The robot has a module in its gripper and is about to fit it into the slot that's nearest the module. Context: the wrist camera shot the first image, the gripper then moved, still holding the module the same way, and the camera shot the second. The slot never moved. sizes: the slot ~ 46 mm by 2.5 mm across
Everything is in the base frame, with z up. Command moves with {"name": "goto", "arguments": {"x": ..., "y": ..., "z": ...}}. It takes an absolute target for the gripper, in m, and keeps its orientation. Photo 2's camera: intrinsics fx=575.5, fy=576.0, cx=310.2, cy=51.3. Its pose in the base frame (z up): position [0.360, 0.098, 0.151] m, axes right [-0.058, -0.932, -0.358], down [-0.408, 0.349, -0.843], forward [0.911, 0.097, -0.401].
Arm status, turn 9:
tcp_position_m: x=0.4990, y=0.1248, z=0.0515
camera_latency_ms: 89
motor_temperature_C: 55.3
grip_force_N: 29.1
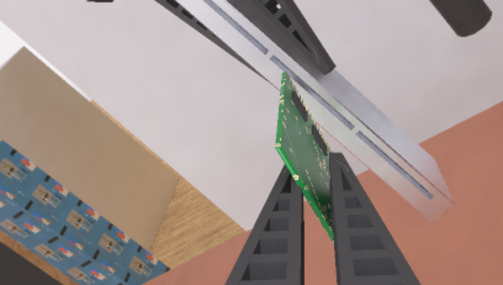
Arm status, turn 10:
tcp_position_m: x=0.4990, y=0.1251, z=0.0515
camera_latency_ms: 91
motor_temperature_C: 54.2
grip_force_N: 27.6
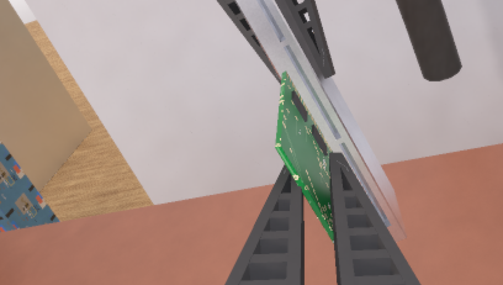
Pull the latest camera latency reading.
91 ms
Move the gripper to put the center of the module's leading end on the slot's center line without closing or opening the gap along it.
{"name": "goto", "arguments": {"x": 0.4990, "y": 0.1251, "z": 0.0513}}
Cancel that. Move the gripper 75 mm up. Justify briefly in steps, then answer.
Now at x=0.4990, y=0.1251, z=0.0515
Move by x=0.0000, y=0.0000, z=0.0750
x: 0.4990 + 0.0000 = 0.4990
y: 0.1251 + 0.0000 = 0.1251
z: 0.0515 + 0.0750 = 0.1265
Final answer: {"name": "goto", "arguments": {"x": 0.4990, "y": 0.1251, "z": 0.1265}}
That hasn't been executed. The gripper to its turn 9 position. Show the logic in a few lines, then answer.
Now at x=0.4990, y=0.1251, z=0.0515
Move by x=0.0000, y=-0.0003, z=0.0000
x: 0.4990 + 0.0000 = 0.4990
y: 0.1251 - 0.0003 = 0.1248
z: 0.0515 + 0.0000 = 0.0515
Final answer: {"name": "goto", "arguments": {"x": 0.4990, "y": 0.1248, "z": 0.0515}}
